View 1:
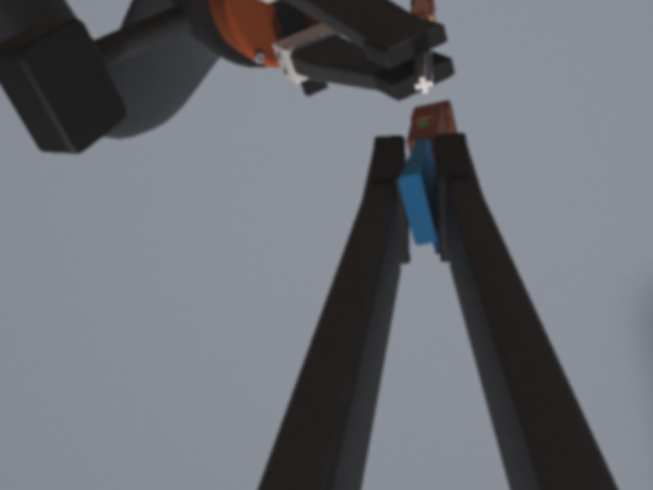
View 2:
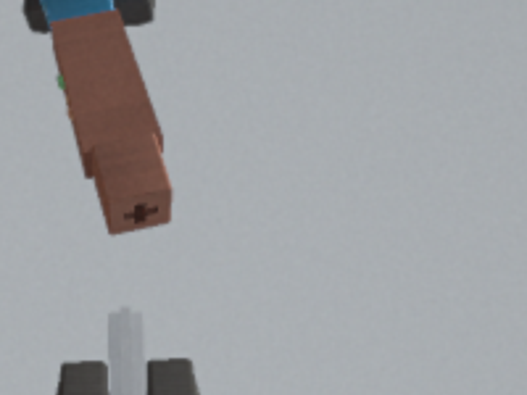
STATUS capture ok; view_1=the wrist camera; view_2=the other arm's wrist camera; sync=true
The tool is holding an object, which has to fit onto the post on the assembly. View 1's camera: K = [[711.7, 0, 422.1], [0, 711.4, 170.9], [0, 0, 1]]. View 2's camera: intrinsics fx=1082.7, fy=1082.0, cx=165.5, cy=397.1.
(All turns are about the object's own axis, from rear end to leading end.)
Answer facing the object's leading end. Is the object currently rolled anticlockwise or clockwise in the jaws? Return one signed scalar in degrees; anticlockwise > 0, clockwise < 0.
-11.0

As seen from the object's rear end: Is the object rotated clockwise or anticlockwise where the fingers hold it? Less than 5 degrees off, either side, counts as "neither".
Anticlockwise

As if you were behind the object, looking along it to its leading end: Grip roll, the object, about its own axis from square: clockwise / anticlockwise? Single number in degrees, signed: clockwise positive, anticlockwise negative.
-11.0
